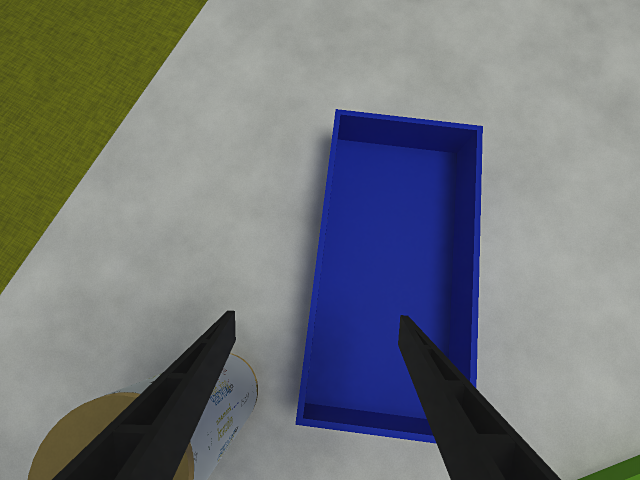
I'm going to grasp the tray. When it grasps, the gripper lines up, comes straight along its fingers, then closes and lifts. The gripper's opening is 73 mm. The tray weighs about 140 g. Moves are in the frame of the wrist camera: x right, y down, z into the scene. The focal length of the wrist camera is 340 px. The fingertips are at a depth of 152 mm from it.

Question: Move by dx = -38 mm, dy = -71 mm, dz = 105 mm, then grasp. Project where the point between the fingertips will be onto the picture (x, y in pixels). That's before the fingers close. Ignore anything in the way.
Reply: (268, 198)

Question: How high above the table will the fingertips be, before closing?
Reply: 16 mm

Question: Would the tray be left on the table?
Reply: Yes
